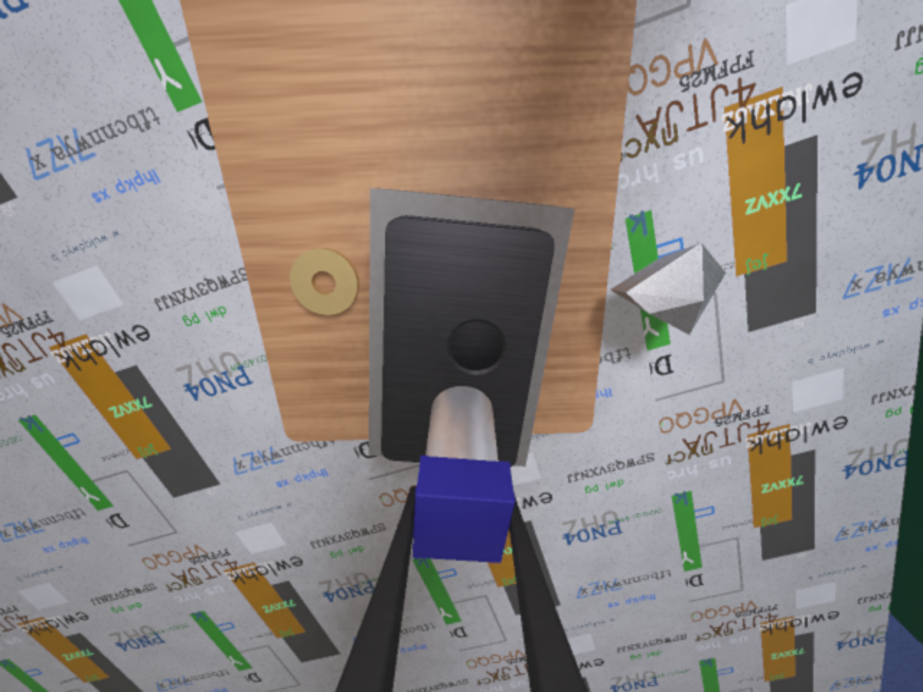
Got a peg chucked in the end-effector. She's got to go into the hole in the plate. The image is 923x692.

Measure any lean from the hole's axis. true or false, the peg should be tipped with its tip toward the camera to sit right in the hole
false
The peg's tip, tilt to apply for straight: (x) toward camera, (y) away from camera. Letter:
y
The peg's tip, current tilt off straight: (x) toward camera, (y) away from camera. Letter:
x
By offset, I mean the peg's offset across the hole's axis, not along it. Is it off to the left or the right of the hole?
left
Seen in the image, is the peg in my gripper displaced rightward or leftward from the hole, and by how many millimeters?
Leftward, 9.3 mm
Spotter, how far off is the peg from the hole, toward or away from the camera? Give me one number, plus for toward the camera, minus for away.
-16.8 mm
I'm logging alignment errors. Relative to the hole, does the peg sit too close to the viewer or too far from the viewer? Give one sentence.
It sits too far from the viewer.
